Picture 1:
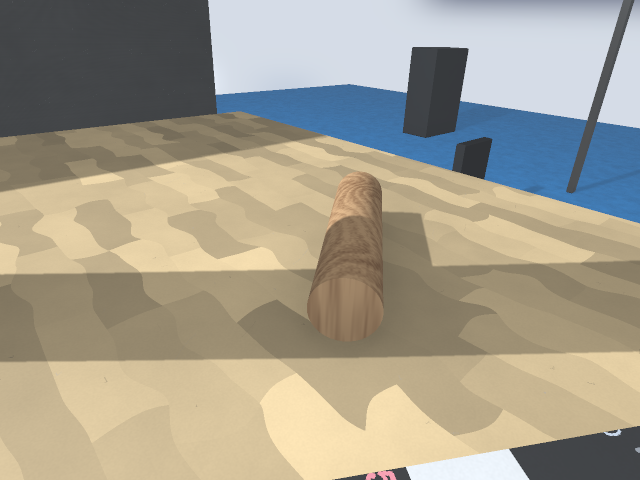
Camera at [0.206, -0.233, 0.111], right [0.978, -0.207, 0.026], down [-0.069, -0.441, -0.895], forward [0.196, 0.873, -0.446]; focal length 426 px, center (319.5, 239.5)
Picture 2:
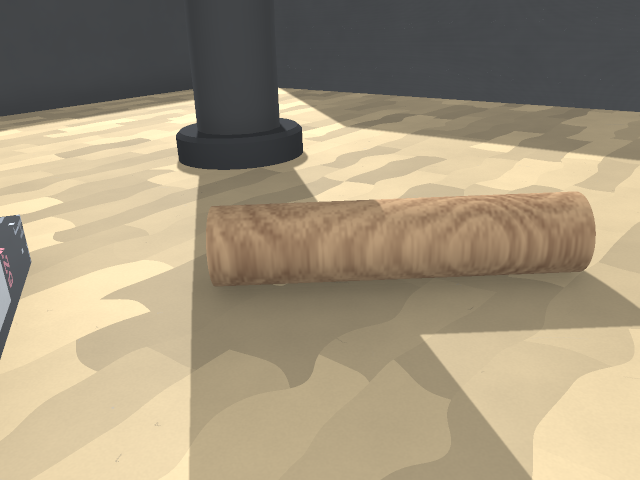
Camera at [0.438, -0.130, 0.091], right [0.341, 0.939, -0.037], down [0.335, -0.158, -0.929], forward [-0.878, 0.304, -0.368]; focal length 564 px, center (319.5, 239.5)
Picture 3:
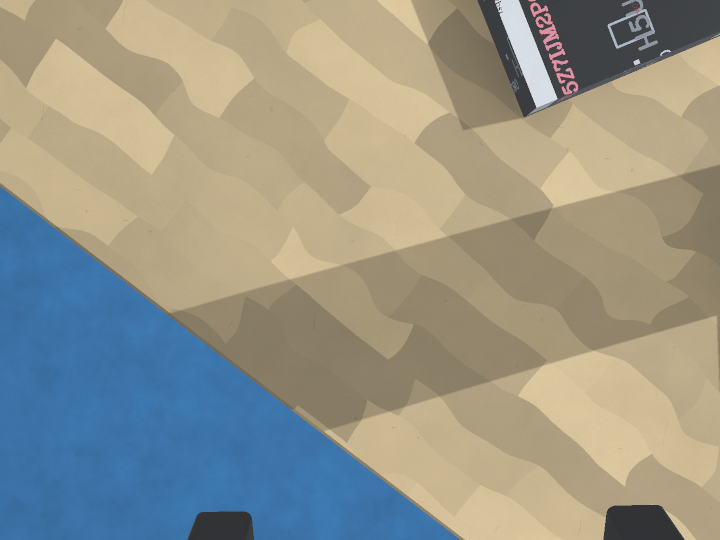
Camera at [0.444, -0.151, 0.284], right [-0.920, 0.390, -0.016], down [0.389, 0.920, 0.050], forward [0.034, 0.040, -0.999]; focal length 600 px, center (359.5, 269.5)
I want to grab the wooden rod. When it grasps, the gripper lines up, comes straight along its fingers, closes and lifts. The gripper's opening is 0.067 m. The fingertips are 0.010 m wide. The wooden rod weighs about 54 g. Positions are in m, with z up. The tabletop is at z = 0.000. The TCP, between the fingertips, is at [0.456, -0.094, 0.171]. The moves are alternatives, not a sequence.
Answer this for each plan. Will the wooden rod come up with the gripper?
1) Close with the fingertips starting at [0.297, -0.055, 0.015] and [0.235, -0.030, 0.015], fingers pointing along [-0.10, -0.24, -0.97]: Yes
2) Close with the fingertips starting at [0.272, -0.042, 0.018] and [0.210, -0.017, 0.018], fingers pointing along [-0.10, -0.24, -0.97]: No
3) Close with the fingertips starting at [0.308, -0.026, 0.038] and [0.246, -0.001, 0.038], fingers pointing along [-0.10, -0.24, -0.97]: No
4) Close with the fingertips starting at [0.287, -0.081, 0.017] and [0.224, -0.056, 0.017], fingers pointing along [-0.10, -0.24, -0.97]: Yes
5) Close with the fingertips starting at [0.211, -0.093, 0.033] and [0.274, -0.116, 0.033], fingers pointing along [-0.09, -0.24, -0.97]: No
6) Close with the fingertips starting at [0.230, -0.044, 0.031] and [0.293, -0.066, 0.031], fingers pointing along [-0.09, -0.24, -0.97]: No
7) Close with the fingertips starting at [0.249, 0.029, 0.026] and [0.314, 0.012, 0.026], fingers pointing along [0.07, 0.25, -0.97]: No
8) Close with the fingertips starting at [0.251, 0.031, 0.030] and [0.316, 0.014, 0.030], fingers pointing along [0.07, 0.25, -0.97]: No
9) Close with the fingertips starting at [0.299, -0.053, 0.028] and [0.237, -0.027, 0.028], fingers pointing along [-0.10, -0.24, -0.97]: No
